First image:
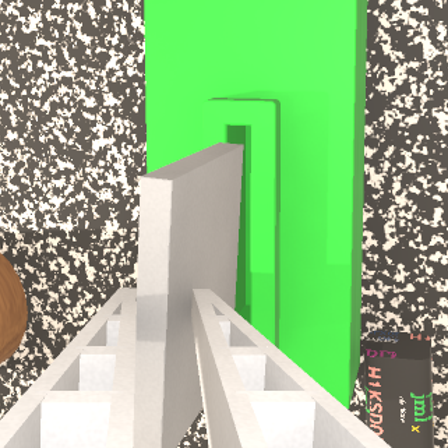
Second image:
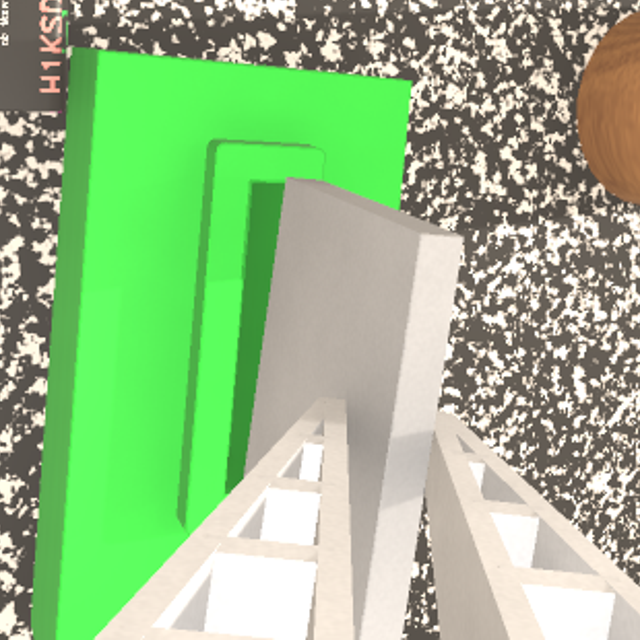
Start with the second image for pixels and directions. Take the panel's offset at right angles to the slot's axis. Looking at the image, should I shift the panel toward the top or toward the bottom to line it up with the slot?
Shift it toward the bottom of the image.
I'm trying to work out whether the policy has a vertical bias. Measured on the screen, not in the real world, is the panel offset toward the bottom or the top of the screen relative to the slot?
Top
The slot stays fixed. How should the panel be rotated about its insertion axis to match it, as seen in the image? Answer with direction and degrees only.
counterclockwise 3 degrees
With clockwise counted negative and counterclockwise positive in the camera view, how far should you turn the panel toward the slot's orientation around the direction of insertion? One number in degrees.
+3°
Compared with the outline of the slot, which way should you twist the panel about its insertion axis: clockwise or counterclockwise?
Twist it counterclockwise.
